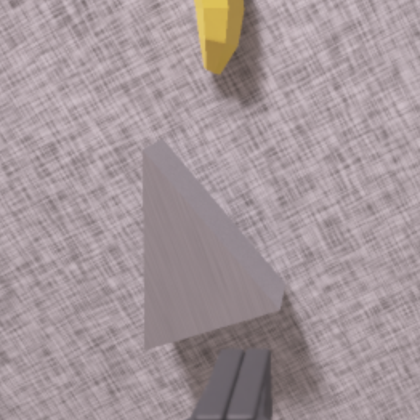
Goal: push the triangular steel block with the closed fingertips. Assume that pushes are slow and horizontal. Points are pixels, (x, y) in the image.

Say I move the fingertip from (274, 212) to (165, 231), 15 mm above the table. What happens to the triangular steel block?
It slides, and turns counterclockwise by about 40° (seen from above).
